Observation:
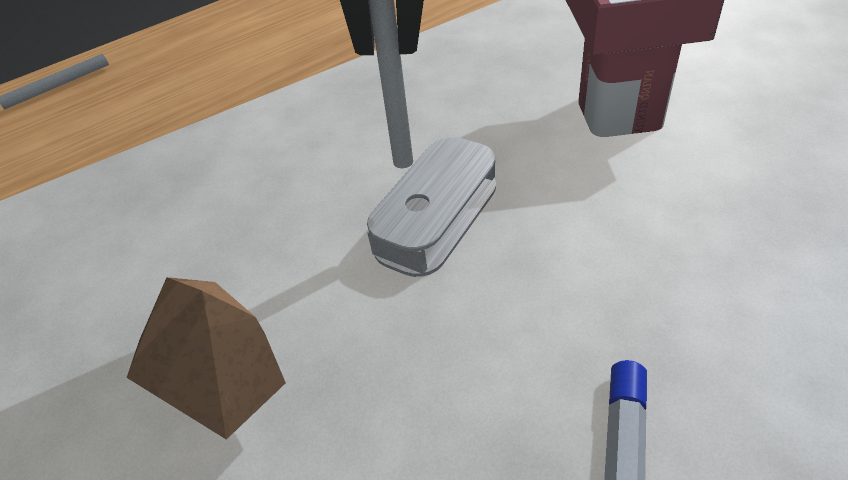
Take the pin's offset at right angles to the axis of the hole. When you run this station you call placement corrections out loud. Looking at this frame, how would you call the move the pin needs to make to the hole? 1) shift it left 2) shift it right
2
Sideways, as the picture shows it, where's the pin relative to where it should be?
Too far left
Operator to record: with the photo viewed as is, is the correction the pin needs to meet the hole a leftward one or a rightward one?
Rightward
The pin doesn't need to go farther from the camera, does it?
No, it doesn't.
